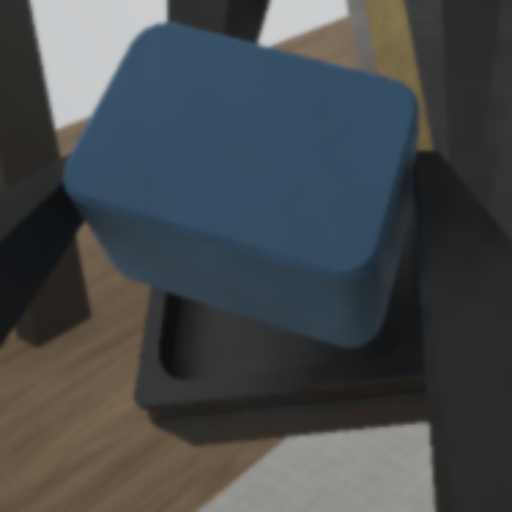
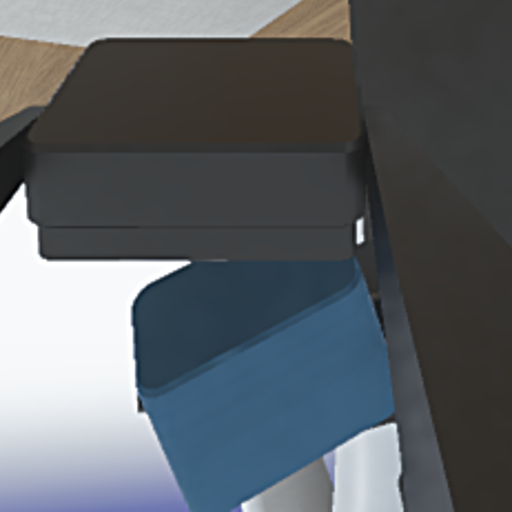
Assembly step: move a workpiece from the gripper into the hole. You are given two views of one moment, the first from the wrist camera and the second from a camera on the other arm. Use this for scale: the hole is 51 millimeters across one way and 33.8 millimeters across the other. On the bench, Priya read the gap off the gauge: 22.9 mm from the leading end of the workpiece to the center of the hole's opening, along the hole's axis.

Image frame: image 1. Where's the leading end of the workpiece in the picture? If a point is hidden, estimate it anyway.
[266, 221]
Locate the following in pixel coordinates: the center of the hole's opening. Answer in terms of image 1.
[284, 272]
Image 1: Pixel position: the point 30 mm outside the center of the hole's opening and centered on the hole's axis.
[219, 210]
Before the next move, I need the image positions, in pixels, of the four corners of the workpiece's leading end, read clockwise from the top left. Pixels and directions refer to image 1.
[180, 113], [415, 178], [370, 350], [108, 268]
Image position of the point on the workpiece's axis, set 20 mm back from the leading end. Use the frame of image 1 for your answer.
[254, 173]
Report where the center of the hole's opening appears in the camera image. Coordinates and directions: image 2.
[211, 189]
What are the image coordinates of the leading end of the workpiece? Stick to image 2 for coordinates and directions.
[241, 285]
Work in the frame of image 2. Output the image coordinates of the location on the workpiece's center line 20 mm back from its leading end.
[269, 358]
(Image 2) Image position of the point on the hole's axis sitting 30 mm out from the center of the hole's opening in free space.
[214, 314]
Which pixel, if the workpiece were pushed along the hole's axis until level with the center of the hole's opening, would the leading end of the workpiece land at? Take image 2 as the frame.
[239, 189]
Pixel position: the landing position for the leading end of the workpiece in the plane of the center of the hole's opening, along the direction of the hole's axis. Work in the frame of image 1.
[312, 268]
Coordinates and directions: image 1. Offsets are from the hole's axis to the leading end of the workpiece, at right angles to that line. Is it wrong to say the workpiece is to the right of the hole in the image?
No
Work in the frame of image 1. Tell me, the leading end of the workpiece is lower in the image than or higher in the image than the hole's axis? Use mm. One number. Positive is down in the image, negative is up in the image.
0
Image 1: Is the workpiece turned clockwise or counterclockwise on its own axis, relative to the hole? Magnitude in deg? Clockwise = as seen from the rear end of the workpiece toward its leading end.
17° clockwise
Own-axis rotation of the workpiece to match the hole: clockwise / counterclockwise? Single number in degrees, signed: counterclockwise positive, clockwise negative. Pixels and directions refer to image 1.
+17
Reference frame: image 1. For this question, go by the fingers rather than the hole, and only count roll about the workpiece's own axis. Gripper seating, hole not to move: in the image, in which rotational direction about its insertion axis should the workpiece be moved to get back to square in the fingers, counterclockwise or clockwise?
Counterclockwise
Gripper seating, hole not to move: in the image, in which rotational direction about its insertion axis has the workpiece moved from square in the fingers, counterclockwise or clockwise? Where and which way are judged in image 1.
Clockwise
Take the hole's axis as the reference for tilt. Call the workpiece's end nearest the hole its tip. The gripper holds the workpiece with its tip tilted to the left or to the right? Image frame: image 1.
The tip is tilted to the left.
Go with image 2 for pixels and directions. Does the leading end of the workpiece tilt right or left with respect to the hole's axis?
Left
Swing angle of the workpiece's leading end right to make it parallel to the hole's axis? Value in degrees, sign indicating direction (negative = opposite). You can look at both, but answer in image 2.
+17
